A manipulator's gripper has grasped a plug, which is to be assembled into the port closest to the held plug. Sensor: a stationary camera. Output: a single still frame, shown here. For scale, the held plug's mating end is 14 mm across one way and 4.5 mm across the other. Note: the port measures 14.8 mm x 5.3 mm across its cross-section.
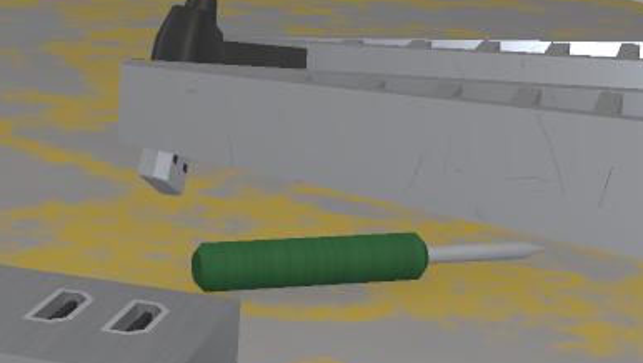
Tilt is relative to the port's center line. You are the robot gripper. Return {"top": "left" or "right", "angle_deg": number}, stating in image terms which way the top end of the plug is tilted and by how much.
{"top": "right", "angle_deg": 9.6}

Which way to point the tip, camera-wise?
Away from the camera.

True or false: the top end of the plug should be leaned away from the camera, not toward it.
False

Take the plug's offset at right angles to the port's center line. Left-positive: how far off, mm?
-2.8 mm

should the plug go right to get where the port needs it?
no

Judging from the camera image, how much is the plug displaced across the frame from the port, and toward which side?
2.8 mm toward the right
